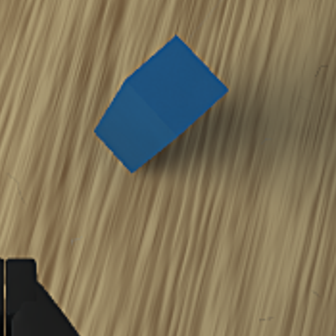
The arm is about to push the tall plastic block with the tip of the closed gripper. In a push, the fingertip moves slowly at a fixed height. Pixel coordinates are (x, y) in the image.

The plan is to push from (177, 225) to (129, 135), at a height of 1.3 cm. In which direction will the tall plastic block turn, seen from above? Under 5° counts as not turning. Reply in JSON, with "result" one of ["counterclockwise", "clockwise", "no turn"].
{"result": "clockwise"}
